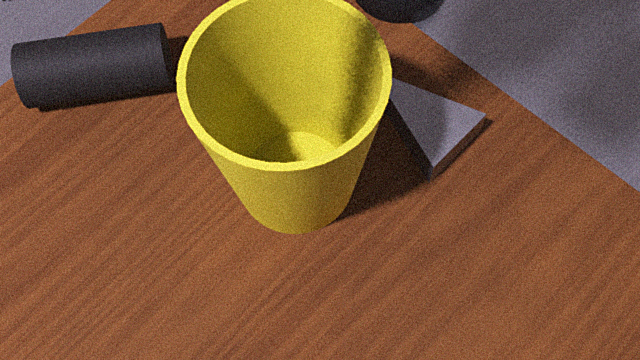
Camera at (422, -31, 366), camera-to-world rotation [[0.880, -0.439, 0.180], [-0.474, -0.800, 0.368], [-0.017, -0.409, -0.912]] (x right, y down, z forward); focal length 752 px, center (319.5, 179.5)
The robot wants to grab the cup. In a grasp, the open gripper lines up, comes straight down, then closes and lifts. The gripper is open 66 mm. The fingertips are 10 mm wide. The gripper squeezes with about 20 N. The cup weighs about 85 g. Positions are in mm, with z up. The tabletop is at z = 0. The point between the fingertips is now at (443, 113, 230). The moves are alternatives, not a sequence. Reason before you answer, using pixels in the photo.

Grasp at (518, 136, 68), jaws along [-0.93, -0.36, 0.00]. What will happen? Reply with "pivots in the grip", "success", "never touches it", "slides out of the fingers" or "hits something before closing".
Open fingertips: (296, 110) and (387, 18)
Their height above the table: 68 mm
Way in: clear.
The fingers overlap it by 38 mm from their tips.
Width at the pads: 7 mm
Once gripped, the pads press on it about 5° from head-on.
Weight: about 85 g
Center of mass: (291, 136), 39 mm horizontally from the middle of where it's gripped
The pads can hold that.
Answer: success

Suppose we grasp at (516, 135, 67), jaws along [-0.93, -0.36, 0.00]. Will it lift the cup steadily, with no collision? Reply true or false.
Open fingertips: (294, 115) and (385, 23)
Their height above the table: 67 mm
Way in: clear.
The fingers overlap it by 38 mm from their tips.
Width at the pads: 6 mm
Once gripped, the pads press on it head-on.
Weight: about 85 g
Center of mass: (291, 136), 39 mm horizontally from the middle of where it's gripped
The pads can hold that.
Answer: true

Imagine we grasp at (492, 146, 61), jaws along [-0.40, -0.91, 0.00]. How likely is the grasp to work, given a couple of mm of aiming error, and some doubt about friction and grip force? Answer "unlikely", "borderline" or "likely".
Open fingertips: (279, 21) and (287, 140)
Their height above the table: 61 mm
Way in: clear.
The fingers overlap it by 45 mm from their tips.
Width at the pads: 3 mm
Once gripped, the pads press on it head-on.
Weight: about 85 g
Center of mass: (291, 136), 39 mm horizontally from the middle of where it's gripped
The pads can hold that.
Answer: likely

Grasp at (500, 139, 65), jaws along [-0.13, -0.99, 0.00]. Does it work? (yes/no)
Open fingertips: (282, 25) and (331, 138)
Their height above the table: 65 mm
Way in: clear.
The fingers overlap it by 41 mm from their tips.
Width at the pads: 10 mm
Once gripped, the pads press on it head-on.
Weight: about 85 g
Center of mass: (291, 136), 39 mm horizontally from the middle of where it's gripped
The pads can hold that.
Answer: yes
